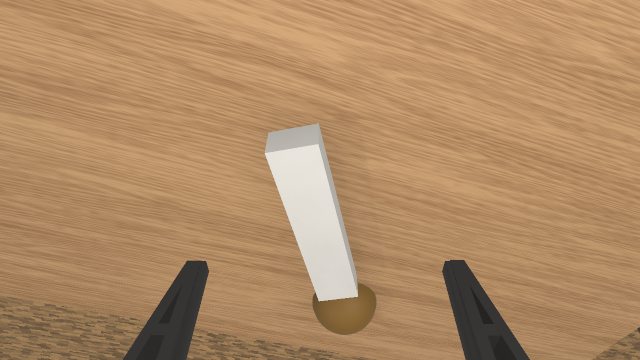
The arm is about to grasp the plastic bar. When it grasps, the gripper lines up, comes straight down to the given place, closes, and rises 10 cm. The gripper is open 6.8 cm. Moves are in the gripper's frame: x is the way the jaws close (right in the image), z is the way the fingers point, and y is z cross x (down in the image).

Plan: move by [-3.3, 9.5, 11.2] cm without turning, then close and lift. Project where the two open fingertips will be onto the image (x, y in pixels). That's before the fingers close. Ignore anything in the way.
[220, 221] and [327, 220]

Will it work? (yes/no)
no

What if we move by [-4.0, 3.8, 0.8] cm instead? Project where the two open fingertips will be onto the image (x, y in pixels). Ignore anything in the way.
[122, 315] and [308, 315]

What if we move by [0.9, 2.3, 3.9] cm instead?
[260, 223] and [433, 223]

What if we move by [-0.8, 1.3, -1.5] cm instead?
[175, 336] and [416, 336]

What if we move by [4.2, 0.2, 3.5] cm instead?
[347, 190] and [540, 190]

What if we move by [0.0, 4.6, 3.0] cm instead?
[243, 278] and [407, 278]

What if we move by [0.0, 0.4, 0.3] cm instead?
[212, 266] and [438, 266]

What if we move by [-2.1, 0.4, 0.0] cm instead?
[140, 273] and [370, 273]

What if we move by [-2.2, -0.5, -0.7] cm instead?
[118, 273] and [370, 273]
